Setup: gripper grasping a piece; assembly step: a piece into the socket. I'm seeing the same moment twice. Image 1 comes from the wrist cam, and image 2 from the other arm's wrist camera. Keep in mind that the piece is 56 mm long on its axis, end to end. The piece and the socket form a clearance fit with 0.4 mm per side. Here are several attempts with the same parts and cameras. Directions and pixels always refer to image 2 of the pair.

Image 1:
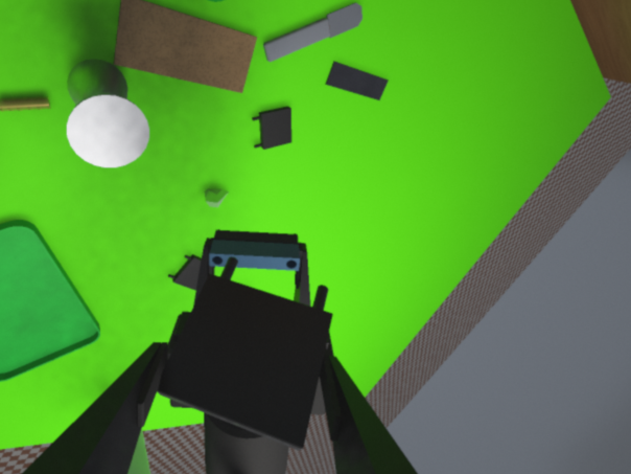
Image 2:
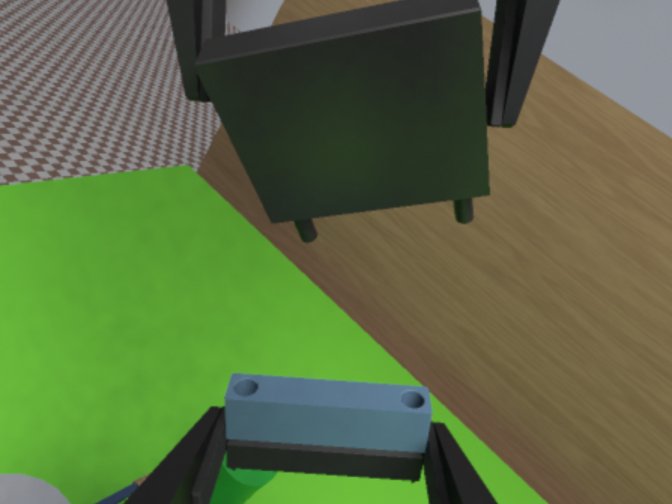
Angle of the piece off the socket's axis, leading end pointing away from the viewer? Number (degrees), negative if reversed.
23
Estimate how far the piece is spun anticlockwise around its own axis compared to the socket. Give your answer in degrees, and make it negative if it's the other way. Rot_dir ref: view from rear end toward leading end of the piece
-2
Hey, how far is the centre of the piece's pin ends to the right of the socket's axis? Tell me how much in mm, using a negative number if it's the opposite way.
9.7
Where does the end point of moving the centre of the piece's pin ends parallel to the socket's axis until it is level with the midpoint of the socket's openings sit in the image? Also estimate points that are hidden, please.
(373,334)
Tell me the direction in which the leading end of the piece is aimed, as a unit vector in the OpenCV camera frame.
[0.22, 0.70, 0.68]

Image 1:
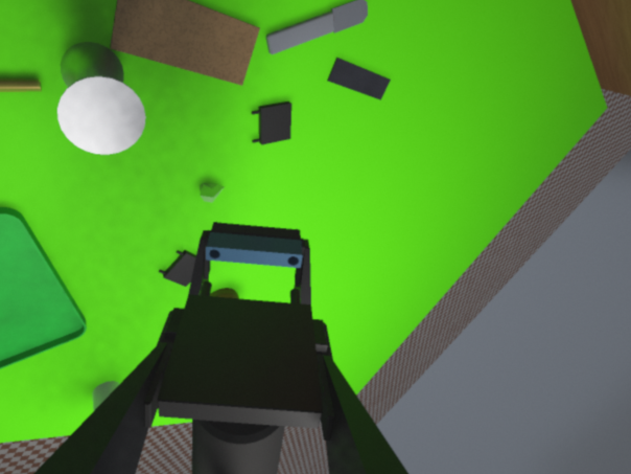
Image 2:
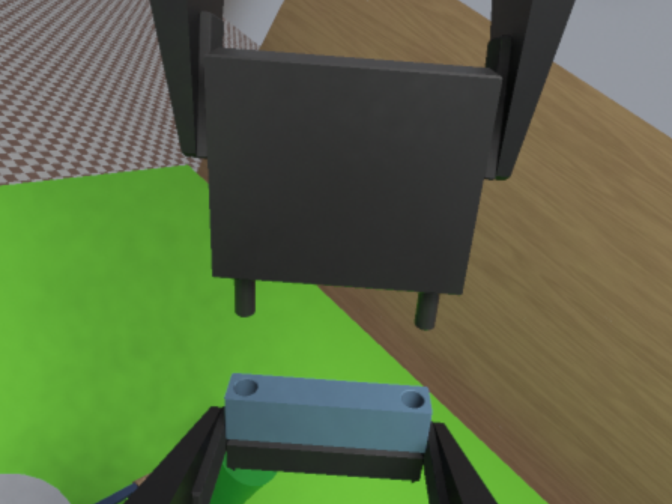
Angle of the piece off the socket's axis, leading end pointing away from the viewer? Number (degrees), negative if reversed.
0
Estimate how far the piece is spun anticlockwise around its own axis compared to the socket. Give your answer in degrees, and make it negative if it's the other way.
0
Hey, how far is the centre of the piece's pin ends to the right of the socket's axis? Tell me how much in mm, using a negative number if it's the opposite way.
0.0
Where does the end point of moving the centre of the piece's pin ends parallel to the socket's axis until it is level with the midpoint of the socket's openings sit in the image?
(329,392)
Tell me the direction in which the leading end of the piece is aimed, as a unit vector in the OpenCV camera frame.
[-0.07, 0.92, 0.39]

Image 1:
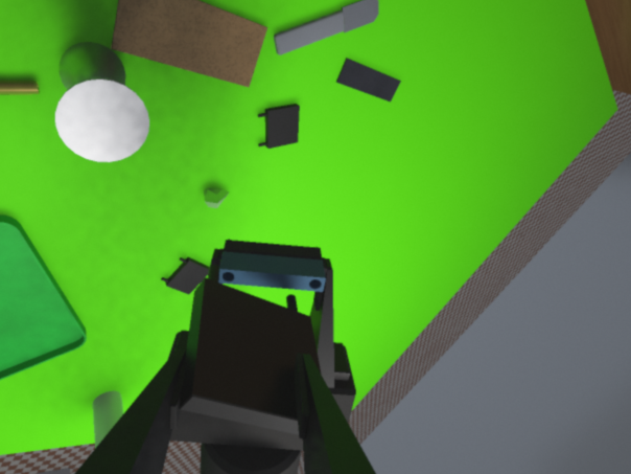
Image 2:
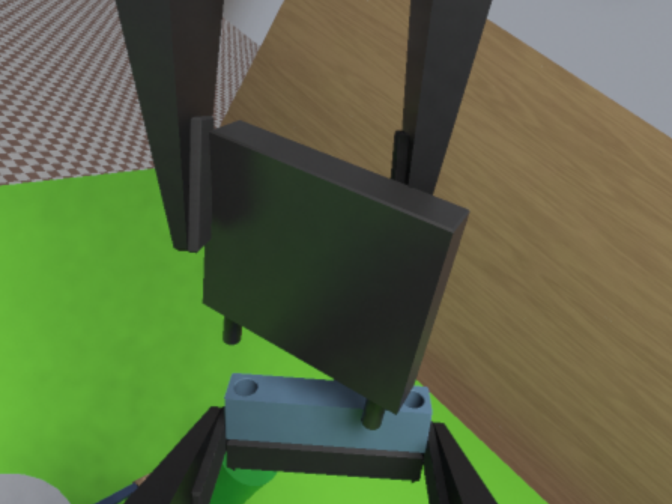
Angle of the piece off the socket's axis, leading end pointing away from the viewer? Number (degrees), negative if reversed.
6
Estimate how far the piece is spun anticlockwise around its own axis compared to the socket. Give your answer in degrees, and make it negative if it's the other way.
-27
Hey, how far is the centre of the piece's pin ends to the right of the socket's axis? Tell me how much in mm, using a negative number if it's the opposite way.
-7.7
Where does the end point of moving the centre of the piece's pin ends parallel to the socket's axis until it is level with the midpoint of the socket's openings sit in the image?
(296,388)
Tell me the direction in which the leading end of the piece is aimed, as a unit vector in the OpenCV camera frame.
[-0.16, 0.87, 0.47]

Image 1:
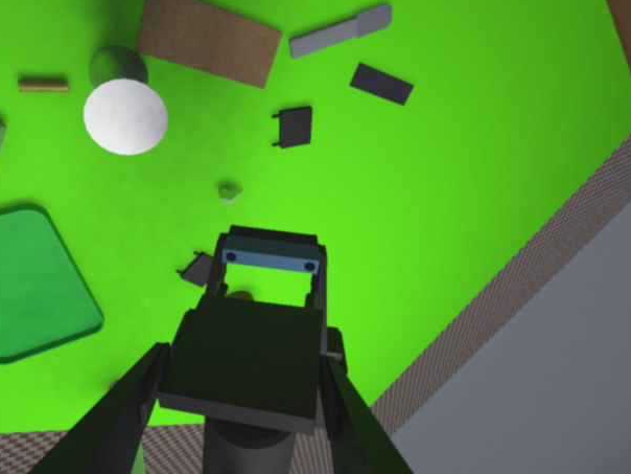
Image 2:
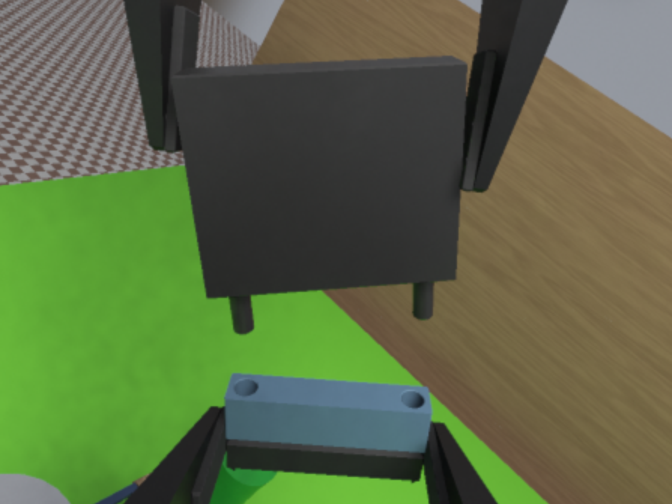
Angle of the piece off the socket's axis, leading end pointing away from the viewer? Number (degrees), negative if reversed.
-1
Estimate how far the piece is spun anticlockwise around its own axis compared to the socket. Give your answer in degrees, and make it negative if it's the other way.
6
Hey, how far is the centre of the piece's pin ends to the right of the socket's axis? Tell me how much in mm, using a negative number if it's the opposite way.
0.0
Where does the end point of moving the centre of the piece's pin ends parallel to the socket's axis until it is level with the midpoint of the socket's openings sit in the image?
(329,392)
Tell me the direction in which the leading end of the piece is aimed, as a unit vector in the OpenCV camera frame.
[0.03, 0.92, 0.38]

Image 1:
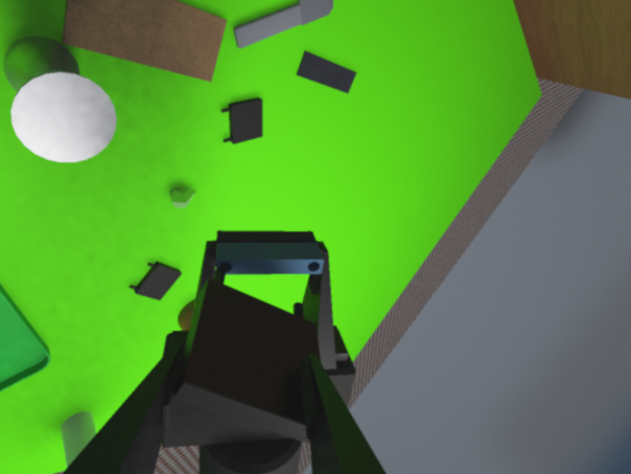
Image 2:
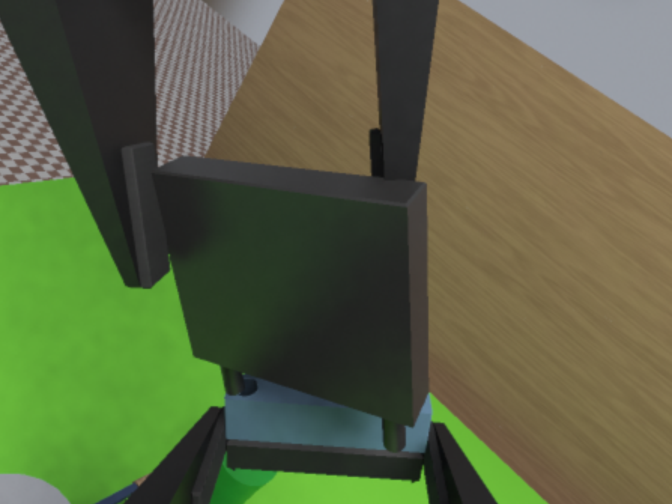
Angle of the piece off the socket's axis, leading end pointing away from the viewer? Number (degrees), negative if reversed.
1
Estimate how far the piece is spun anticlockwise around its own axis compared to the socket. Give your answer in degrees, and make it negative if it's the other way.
-24
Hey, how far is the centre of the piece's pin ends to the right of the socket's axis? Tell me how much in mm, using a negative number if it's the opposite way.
-4.2
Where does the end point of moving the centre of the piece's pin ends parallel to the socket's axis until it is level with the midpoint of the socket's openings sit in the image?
(308,425)
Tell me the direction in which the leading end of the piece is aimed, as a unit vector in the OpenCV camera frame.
[0.07, 0.92, 0.40]

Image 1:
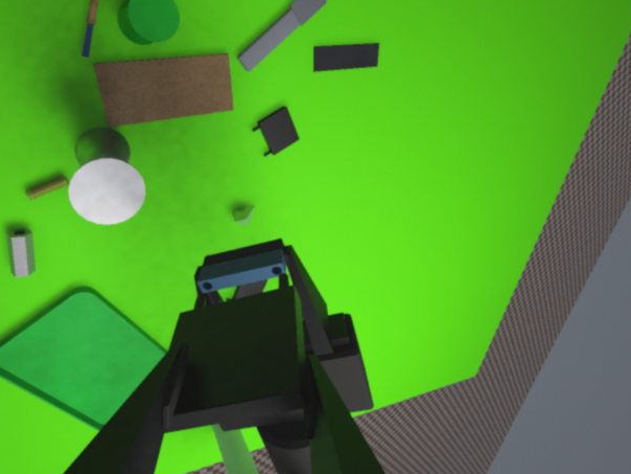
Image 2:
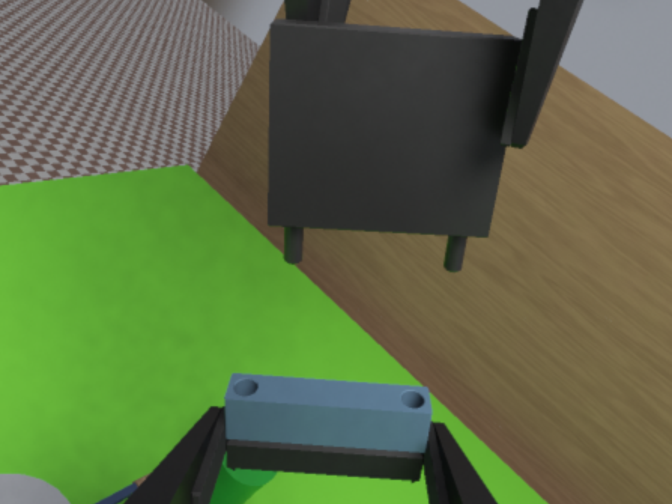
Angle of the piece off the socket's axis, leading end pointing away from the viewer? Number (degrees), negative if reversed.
0
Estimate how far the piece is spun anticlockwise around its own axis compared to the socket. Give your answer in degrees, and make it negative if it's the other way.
2
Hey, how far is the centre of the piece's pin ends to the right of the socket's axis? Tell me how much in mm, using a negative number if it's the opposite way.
7.7
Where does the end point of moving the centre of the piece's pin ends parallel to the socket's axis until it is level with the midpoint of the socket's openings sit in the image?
(364,347)
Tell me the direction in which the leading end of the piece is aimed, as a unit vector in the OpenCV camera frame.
[-0.07, 0.92, 0.39]
